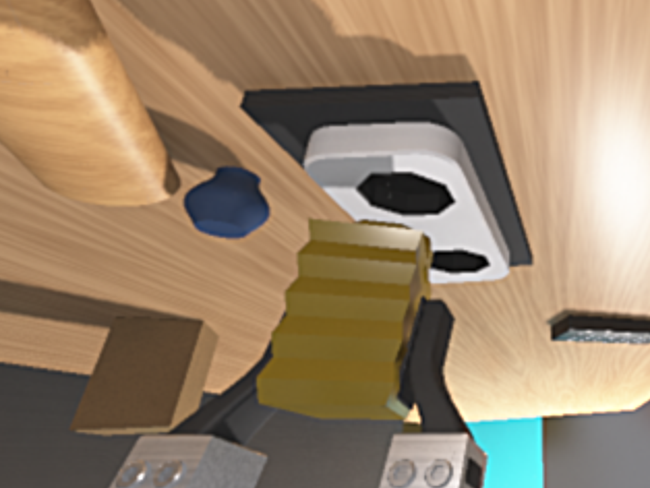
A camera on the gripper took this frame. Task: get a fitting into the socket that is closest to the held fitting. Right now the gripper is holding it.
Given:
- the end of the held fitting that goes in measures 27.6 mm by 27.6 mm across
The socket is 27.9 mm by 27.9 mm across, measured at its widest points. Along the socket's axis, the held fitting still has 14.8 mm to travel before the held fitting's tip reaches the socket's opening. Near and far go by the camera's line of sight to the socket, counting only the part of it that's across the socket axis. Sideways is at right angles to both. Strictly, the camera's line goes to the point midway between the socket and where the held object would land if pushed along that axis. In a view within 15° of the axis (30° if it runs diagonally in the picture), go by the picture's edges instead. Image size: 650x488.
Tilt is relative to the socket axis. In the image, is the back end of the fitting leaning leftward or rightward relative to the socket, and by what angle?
Leftward, 4°

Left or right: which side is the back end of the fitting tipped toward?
Left

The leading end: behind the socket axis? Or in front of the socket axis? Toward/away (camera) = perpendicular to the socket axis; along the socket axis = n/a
behind

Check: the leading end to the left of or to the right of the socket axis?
left

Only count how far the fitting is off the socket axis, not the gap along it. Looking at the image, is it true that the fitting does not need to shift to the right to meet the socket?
No
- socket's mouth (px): [407, 195]
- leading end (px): [388, 238]
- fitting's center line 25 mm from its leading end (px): [371, 314]
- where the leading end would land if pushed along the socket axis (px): [393, 199]
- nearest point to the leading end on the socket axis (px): [402, 235]
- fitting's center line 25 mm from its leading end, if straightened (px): [376, 314]
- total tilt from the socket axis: 4°
